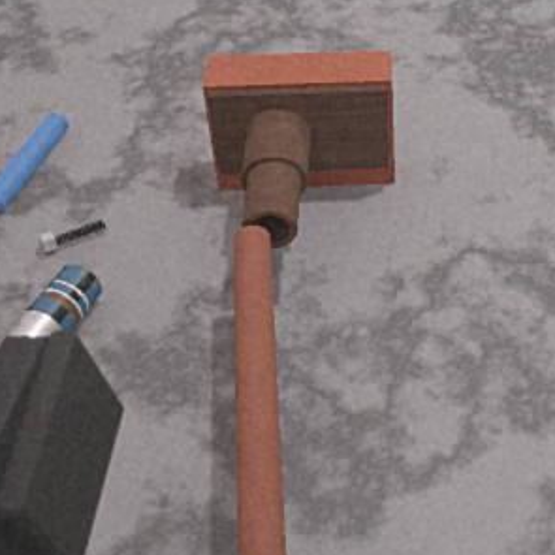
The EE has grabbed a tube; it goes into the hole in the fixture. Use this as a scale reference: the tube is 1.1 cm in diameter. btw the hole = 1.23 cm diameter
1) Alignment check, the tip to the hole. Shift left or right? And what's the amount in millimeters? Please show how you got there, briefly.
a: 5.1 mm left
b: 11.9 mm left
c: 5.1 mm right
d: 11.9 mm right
Tip at [251, 238], hole at [269, 230]
Gap along the axis ≈ 3.5 mm
Pushed straight in, it lands at [252, 230]
Its miss has a component of 17.0 px left
Scale that way ≈ 3.35 px/mm
Offset = 17.0 / 3.35 = 5.1 mm
Answer: c
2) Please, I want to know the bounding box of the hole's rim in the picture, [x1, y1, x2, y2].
[249, 216, 290, 244]
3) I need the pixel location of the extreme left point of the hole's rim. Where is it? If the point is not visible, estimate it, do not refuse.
[249, 229]
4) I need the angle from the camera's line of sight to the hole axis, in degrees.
46
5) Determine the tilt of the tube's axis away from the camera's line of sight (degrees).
46
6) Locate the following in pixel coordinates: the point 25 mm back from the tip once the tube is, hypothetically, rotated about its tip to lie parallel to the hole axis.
[244, 303]
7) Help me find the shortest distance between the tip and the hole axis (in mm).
5.1
